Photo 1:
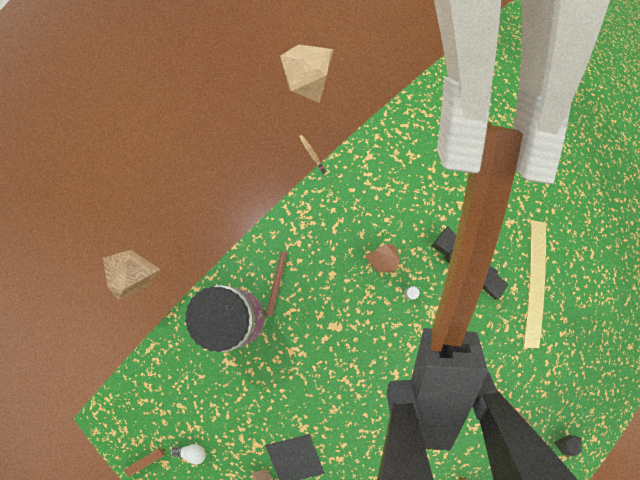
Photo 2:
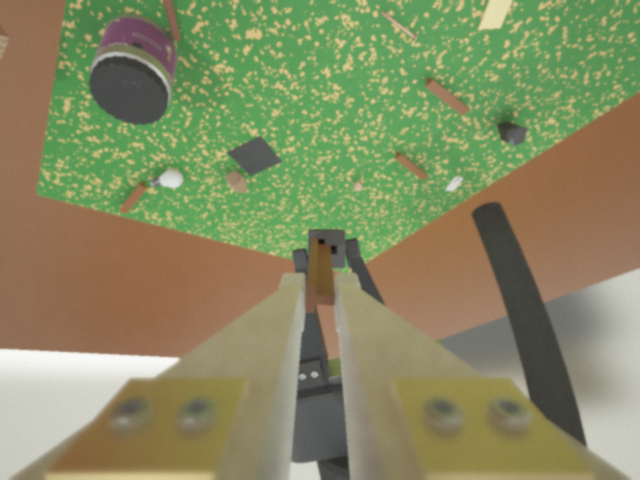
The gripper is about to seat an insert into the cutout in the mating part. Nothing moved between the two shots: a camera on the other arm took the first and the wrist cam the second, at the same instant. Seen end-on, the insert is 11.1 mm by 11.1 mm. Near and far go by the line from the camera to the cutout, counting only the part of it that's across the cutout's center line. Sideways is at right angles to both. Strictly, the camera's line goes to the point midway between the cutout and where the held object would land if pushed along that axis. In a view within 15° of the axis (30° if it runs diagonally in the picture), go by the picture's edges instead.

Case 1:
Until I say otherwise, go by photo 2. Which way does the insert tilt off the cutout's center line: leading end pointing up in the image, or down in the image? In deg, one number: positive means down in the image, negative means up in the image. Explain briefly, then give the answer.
Leading end at (320, 247)
50 mm back along its center line: (320, 275)
If it were straight, that would be at (320, 255)
The difference has a component of 20.4 px down in the image
At about 2.21 px/mm, that's 20.4 / 2.21 = 9.2 mm
Its back end leans asin(9.2 / 50) = 11° that way, so its leading end points up in the image
Answer: -11

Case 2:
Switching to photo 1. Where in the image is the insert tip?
(446, 340)

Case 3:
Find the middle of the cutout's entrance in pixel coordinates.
(454, 347)

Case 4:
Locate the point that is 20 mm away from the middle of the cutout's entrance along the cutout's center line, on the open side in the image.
(467, 302)

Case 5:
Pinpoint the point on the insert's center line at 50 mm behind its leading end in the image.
(481, 222)

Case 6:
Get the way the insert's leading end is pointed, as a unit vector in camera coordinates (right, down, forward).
[0.02, 0.84, 0.55]

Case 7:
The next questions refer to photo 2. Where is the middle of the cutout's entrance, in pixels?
(326, 249)

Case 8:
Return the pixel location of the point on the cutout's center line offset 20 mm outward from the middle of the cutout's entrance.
(327, 252)

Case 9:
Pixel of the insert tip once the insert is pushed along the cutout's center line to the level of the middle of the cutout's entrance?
(320, 247)

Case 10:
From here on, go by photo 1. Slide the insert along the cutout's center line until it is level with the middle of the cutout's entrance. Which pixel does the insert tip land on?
(445, 344)
